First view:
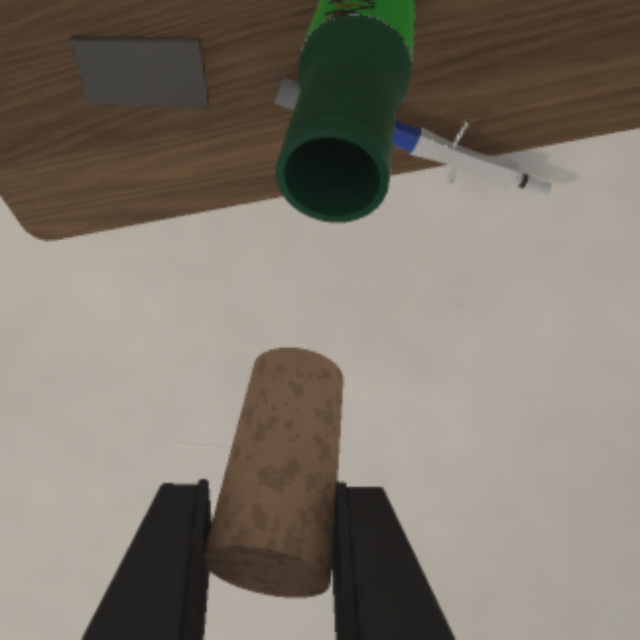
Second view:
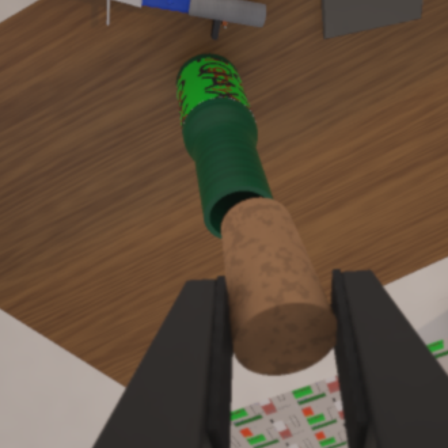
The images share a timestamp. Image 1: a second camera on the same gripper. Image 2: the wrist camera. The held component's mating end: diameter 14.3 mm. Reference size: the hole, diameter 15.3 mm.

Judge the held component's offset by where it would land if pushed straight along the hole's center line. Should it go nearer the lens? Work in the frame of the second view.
No

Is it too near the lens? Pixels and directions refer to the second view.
Yes

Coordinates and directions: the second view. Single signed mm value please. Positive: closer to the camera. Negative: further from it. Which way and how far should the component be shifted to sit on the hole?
-18.0

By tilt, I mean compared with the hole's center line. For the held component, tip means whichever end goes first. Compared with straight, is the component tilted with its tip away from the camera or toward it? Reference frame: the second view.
It's tilted with its tip away from the camera.

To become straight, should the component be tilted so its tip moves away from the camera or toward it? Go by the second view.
It should be tilted so its tip moves toward the camera.

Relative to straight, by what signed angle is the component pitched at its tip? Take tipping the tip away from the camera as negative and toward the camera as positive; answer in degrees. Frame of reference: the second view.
-6°
